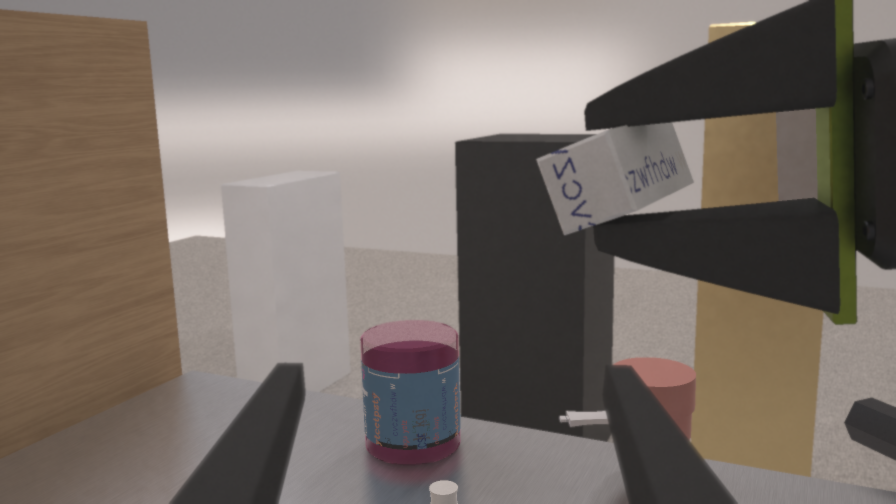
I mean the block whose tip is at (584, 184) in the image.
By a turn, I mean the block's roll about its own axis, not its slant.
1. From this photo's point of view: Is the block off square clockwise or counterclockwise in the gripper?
counterclockwise

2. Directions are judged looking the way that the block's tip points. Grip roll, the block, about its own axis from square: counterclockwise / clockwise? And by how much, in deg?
clockwise, 17°

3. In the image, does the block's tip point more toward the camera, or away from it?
toward

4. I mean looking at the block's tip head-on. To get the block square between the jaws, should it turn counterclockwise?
no
